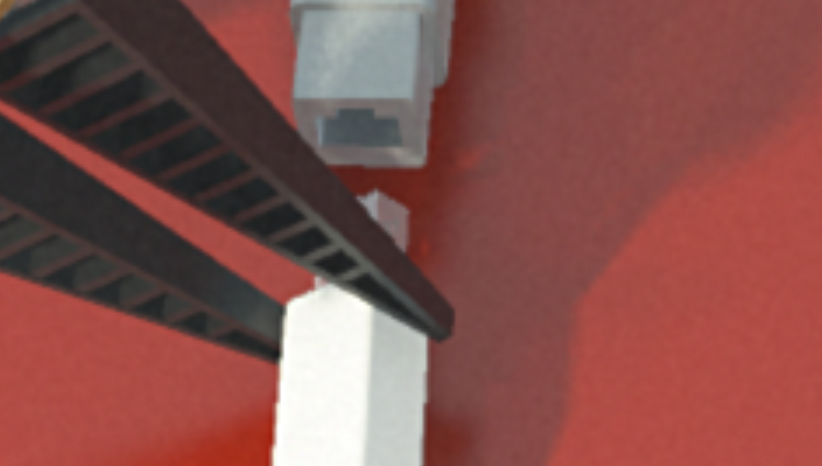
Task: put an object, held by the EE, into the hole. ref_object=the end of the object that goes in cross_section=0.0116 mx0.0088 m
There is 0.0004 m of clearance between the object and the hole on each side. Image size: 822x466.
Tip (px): [364, 212]
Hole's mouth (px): [359, 132]
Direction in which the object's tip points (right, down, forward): [-0.01, -0.86, 0.52]
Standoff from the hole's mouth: 14.5 mm
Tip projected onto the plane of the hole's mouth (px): [373, 131]

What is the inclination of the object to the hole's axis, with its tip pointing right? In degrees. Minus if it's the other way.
-2

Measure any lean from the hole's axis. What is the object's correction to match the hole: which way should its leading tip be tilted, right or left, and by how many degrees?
Right, 2 degrees

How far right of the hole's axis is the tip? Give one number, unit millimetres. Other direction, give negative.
2.1

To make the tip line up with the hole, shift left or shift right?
Left

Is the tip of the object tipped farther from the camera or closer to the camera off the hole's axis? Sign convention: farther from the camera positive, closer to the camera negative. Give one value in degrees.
-2

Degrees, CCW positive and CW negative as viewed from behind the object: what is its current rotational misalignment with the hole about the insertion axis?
36°

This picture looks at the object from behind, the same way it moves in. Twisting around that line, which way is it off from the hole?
Counterclockwise.
